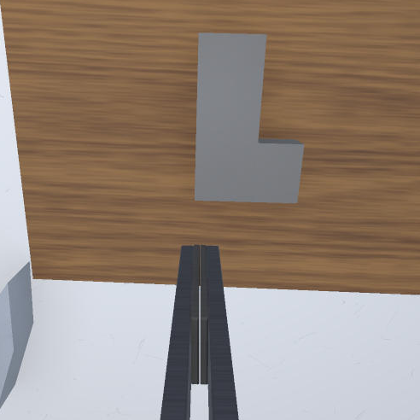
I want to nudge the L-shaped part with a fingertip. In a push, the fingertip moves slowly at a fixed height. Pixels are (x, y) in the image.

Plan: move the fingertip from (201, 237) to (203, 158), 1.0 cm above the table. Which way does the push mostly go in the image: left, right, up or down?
up

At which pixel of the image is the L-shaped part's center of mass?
(237, 133)

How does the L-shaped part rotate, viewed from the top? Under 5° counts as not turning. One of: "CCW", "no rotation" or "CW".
CW
